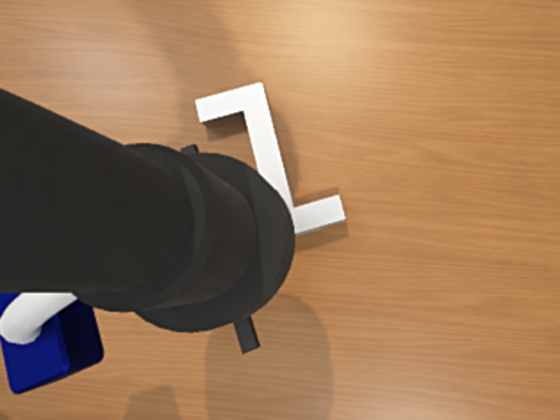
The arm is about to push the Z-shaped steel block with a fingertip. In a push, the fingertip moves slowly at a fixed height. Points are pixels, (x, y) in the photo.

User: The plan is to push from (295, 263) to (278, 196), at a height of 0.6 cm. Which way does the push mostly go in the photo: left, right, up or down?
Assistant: up

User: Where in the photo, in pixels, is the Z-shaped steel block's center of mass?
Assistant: (270, 160)

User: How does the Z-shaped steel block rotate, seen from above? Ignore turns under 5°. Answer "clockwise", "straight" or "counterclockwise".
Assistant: straight
